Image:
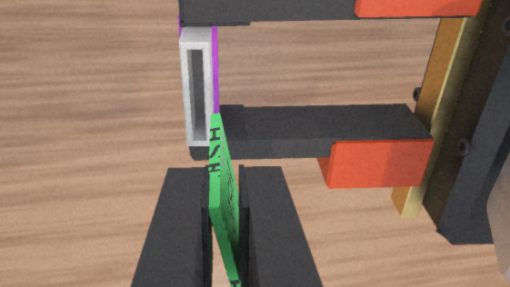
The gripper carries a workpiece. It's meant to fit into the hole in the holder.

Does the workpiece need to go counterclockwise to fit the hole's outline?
No
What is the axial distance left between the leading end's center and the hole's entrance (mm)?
12.8 mm
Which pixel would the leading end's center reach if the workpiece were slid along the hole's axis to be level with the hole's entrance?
(225, 129)
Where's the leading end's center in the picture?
(225, 156)
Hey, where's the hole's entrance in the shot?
(197, 99)
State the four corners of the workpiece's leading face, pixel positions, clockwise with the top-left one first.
(210, 114), (219, 112), (238, 193), (230, 194)
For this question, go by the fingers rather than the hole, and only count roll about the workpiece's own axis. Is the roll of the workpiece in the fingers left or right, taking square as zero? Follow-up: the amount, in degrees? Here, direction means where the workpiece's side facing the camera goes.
Left, 10°
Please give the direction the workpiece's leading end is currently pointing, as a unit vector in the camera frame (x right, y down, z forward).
[-0.01, -0.58, 0.81]
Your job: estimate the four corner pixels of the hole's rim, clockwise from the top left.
(186, 50), (202, 49), (206, 141), (192, 141)
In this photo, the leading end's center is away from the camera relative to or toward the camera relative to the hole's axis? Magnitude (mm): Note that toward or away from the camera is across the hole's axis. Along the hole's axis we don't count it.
Away, 8.4 mm
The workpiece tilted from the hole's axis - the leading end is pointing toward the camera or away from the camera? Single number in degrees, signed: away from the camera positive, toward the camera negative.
0
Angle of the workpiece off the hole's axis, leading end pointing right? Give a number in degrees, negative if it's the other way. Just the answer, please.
-1
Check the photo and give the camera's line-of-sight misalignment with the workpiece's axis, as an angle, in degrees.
34°
